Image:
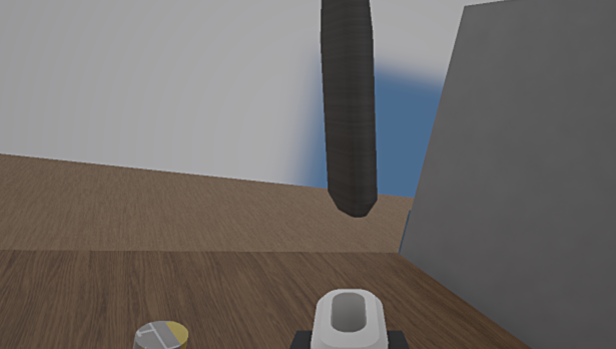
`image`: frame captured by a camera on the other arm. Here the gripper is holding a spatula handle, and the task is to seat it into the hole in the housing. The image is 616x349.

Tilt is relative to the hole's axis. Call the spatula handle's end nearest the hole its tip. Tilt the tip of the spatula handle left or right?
Left
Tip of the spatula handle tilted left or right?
Right
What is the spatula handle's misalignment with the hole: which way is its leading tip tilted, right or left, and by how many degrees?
Right, 2 degrees
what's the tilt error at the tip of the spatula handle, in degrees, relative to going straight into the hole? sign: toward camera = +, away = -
-2°
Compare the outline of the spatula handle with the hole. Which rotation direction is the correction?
Clockwise
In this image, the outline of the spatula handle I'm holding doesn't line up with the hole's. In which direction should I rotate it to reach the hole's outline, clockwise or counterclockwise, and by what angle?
Clockwise, 30°.
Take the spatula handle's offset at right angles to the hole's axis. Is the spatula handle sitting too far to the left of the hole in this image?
No
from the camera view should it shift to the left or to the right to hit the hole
to the left
